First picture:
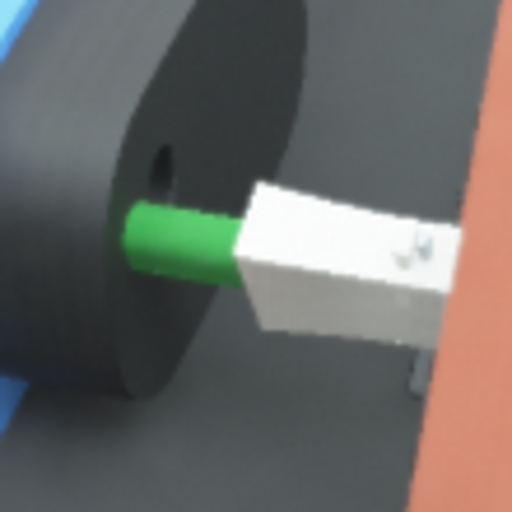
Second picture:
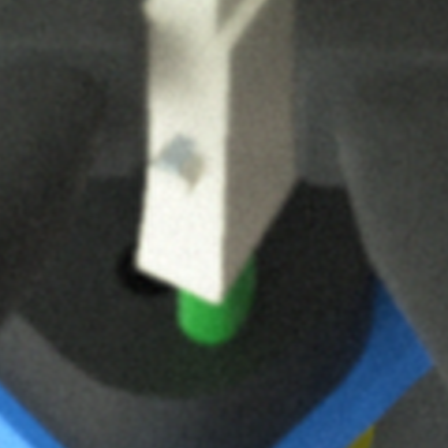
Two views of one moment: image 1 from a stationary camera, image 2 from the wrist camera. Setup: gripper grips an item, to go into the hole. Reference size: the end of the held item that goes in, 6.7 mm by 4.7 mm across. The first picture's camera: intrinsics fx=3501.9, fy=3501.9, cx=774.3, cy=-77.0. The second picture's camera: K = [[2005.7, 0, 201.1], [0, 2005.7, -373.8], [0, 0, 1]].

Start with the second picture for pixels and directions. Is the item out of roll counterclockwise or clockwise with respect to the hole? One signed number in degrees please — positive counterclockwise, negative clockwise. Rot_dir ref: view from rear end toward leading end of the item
17

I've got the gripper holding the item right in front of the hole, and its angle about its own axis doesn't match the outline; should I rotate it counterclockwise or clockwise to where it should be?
Rotate it 17° clockwise.

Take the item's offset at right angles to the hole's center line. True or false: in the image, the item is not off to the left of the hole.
True

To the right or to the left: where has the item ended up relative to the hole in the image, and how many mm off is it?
To the right, 5 mm

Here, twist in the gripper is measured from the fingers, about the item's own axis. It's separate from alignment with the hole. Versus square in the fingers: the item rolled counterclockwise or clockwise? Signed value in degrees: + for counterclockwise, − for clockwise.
-26

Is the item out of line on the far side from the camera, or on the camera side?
On the camera side, 4 mm.

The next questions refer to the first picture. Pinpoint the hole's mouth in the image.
(162, 184)

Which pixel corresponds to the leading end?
(136, 236)

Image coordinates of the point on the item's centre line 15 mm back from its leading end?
(308, 266)

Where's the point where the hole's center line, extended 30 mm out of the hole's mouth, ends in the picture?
(505, 243)

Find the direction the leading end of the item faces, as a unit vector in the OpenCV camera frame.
[-0.97, -0.15, 0.17]

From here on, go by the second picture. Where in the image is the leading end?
(216, 308)

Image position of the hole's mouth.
(159, 259)

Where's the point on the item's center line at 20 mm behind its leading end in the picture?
(222, 141)

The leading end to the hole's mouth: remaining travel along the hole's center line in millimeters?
0 mm

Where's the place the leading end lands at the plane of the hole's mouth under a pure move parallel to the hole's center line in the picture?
(216, 309)

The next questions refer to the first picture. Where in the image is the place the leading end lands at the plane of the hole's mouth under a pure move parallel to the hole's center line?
(134, 236)
